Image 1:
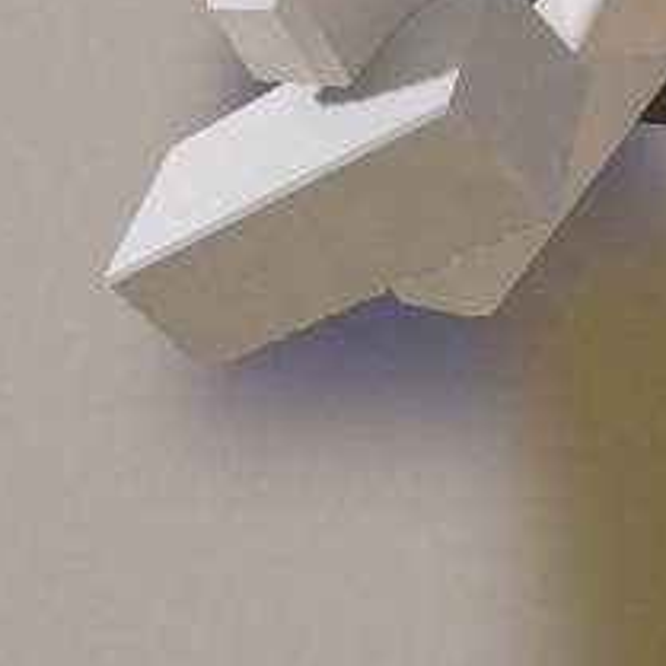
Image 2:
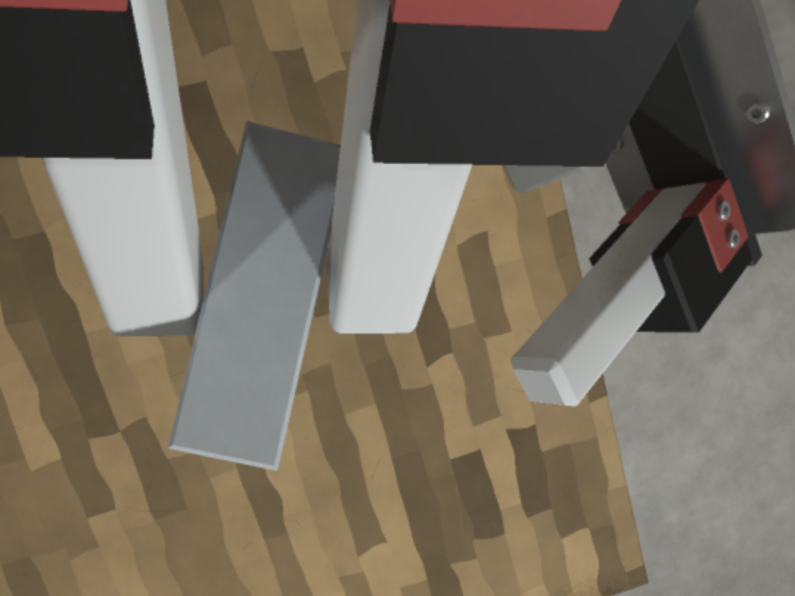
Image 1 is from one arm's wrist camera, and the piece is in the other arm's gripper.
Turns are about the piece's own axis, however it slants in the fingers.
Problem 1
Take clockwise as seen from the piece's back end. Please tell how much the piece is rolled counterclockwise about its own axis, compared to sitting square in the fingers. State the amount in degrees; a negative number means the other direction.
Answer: -14
